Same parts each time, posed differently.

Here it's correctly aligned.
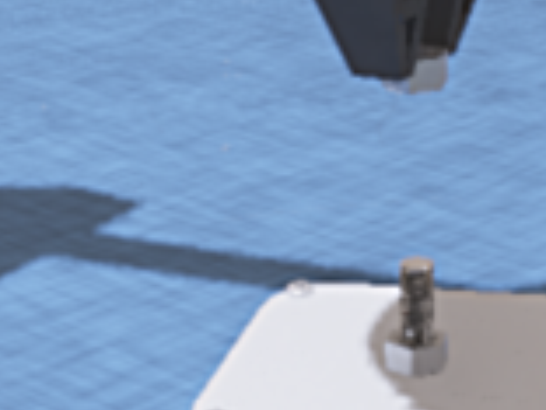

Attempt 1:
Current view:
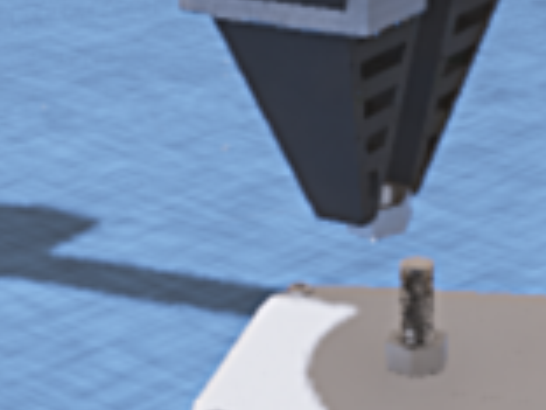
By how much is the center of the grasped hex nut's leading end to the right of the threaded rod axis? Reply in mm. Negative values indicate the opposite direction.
-5.8
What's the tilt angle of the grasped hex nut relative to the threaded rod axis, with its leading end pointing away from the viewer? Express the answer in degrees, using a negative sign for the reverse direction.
10
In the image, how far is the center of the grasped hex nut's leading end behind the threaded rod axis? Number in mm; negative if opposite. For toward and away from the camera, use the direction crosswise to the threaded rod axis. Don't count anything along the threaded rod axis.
-5.5
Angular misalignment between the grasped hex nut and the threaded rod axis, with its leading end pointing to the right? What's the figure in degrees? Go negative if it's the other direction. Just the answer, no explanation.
5

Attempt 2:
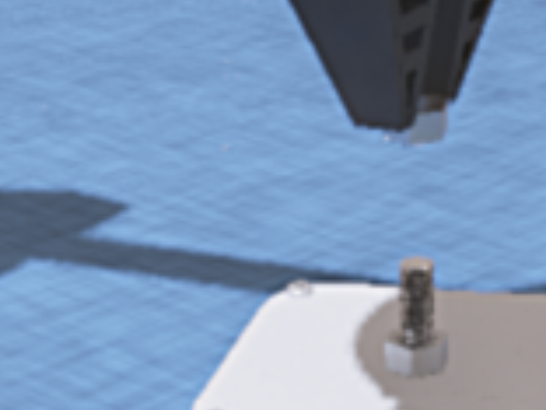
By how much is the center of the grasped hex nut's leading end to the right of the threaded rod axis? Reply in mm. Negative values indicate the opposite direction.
0.0
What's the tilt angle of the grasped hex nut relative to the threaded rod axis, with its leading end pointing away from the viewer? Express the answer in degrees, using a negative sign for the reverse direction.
4
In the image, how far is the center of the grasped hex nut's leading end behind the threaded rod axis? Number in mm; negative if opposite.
0.1
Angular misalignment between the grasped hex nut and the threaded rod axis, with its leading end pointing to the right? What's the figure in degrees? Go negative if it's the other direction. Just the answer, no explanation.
0
